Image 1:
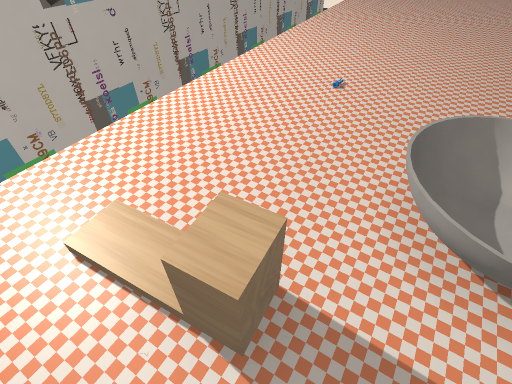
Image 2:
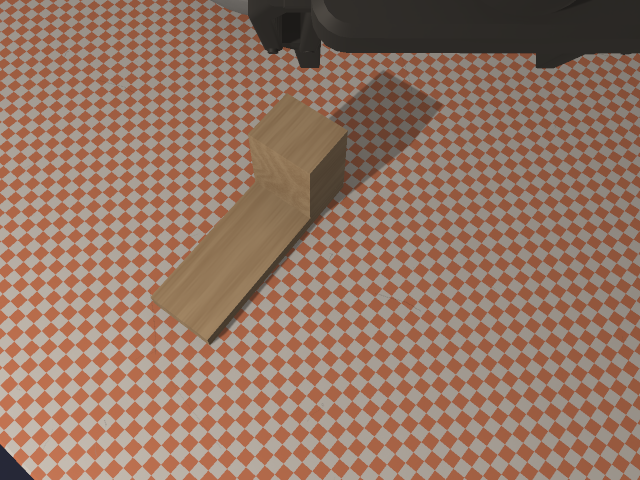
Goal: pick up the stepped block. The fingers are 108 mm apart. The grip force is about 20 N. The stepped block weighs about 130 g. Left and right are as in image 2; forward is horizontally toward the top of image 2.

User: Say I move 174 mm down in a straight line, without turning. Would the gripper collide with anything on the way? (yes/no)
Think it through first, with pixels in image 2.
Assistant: Path of the gripper's tip: (428, 52) to (391, 215)
Height above the table: 177 mm to 3 mm
After 100 mm, a finger hits the stepped block at (307, 172).
Answer: yes
